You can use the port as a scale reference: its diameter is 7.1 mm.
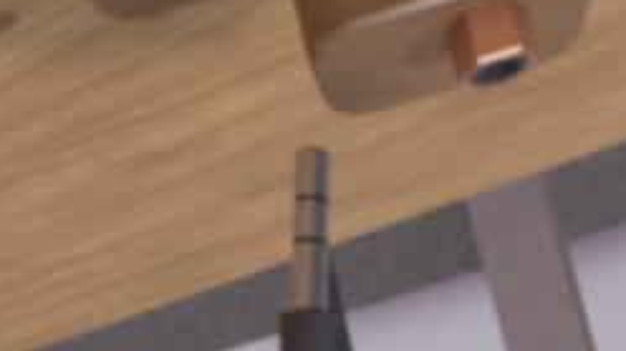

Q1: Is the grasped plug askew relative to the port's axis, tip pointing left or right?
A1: right

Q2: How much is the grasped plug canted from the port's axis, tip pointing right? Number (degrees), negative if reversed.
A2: 15

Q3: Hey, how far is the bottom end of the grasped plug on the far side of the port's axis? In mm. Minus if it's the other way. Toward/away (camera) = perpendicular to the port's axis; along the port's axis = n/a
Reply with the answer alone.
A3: 0.9

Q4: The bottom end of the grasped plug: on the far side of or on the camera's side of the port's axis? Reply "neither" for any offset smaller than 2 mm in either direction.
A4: neither

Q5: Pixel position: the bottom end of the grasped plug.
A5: (312, 149)

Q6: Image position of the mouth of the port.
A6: (499, 71)

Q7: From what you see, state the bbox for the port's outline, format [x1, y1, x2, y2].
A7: [479, 60, 519, 81]

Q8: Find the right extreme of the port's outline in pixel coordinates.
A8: (519, 65)

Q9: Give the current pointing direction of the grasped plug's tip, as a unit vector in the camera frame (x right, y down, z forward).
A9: [0.02, -1.00, 0.07]

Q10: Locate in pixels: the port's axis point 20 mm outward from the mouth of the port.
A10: (528, 180)

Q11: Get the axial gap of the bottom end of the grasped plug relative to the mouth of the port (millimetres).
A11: 3.5 mm

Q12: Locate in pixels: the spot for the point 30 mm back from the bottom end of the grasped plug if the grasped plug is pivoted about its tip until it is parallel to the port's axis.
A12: (351, 310)

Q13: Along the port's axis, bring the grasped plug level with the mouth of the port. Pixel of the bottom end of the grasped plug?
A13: (308, 131)
